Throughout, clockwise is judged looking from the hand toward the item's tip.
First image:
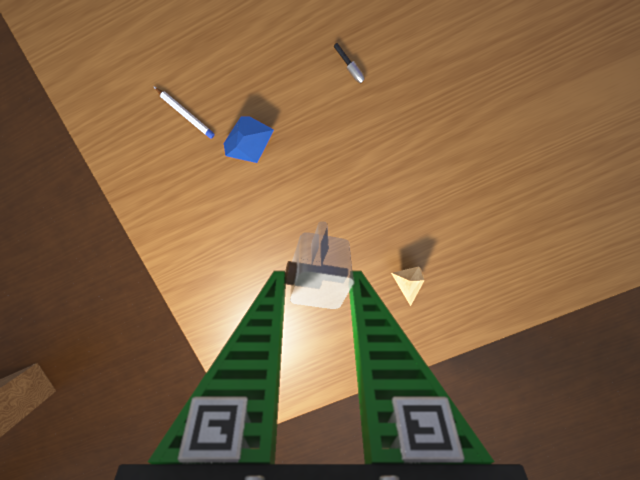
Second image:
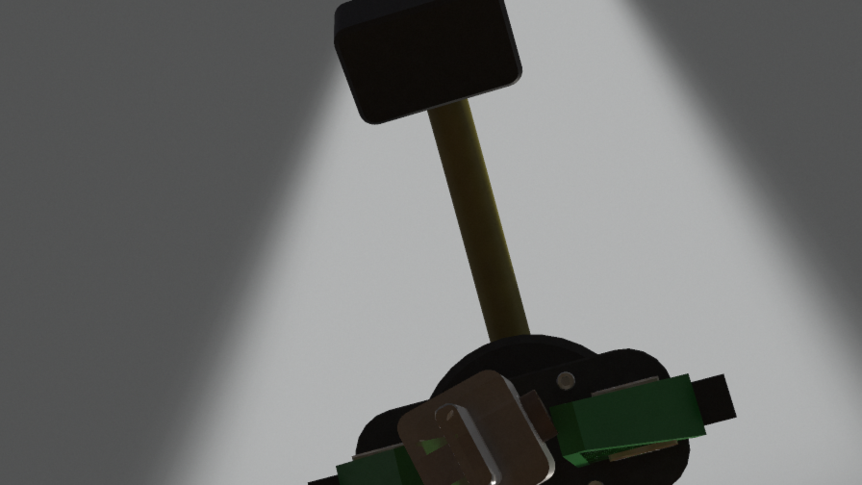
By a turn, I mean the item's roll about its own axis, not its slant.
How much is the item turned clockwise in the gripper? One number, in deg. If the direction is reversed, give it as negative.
+14
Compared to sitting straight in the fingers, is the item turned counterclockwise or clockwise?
Clockwise
